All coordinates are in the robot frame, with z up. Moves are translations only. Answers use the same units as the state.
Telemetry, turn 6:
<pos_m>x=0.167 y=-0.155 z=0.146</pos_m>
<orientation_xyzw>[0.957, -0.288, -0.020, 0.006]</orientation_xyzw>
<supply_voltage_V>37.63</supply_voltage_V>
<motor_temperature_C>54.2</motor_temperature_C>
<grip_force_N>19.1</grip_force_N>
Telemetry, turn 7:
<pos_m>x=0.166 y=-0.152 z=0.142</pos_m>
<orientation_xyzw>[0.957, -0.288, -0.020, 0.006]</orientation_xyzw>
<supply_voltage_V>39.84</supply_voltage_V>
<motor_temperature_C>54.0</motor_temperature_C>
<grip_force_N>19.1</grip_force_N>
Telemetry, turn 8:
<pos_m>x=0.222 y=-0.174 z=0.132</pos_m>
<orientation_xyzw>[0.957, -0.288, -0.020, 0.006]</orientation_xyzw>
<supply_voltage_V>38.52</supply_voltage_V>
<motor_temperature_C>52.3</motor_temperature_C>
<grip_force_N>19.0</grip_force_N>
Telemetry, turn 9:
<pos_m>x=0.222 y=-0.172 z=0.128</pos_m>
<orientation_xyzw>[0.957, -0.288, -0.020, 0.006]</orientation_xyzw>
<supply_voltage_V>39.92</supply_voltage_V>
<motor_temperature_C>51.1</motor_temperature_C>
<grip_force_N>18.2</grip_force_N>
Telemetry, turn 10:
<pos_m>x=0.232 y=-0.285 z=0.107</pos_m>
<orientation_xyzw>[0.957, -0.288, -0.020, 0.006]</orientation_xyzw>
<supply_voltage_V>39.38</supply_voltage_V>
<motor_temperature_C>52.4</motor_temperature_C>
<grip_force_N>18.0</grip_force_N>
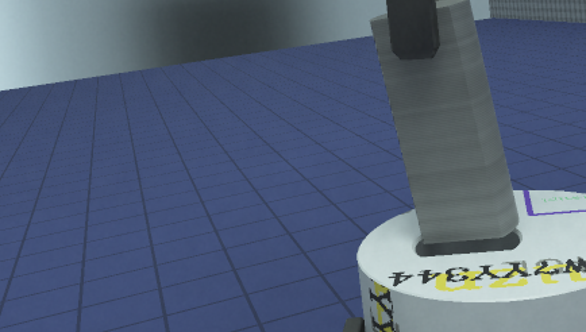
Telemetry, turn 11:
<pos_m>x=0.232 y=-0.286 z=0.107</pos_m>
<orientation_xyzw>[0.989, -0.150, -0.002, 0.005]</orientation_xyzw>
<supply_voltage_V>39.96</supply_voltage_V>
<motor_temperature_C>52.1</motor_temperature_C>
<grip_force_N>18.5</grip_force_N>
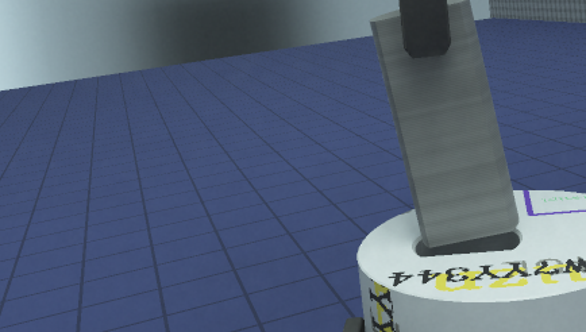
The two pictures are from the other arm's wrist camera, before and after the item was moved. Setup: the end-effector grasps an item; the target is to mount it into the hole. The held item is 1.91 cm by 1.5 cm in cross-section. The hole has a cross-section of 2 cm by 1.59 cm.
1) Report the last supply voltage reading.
39.96 V

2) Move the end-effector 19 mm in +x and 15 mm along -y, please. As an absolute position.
x=0.251 y=-0.301 z=0.107
